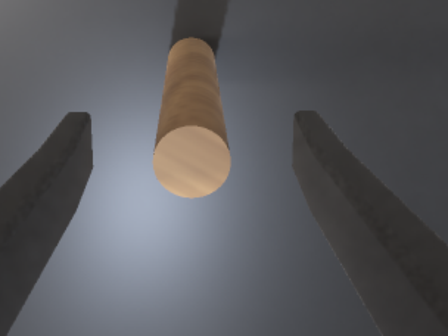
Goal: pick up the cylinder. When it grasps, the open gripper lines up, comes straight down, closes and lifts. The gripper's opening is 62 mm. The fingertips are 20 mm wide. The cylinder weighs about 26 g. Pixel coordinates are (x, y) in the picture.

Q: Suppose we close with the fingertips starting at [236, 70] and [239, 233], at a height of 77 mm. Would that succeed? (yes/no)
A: no
